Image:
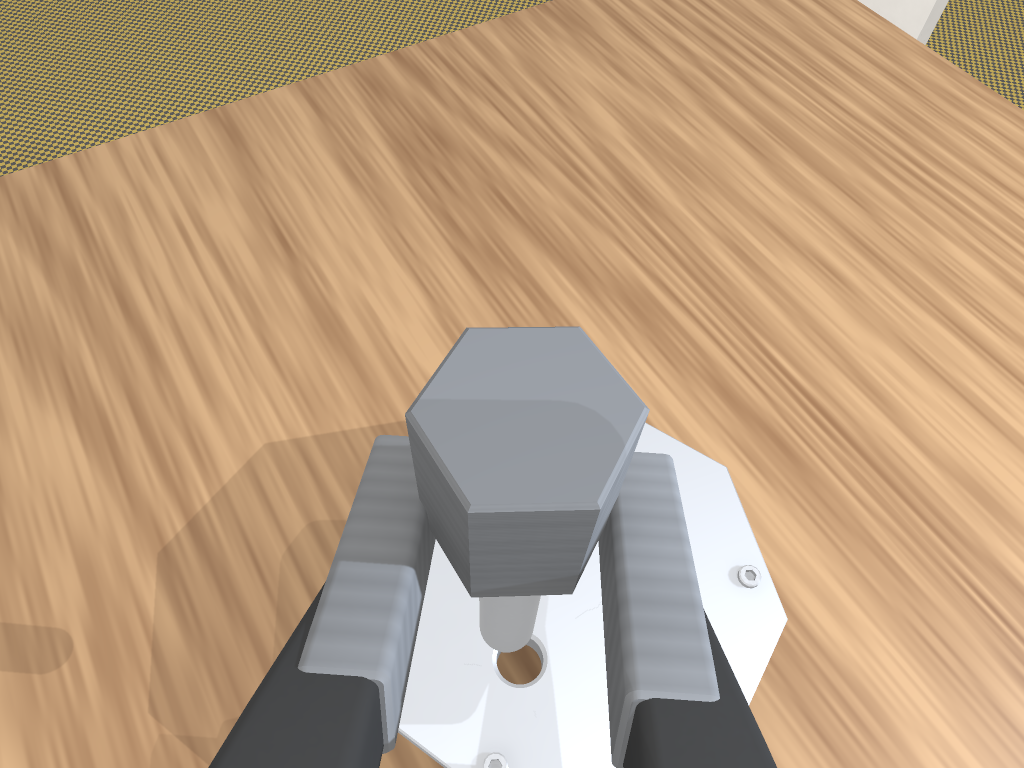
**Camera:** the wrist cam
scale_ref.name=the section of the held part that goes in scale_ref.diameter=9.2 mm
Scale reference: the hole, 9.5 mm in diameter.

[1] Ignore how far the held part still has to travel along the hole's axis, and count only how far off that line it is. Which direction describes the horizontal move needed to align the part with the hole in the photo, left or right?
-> Right
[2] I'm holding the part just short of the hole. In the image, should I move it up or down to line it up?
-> up
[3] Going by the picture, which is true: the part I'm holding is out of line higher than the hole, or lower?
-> lower
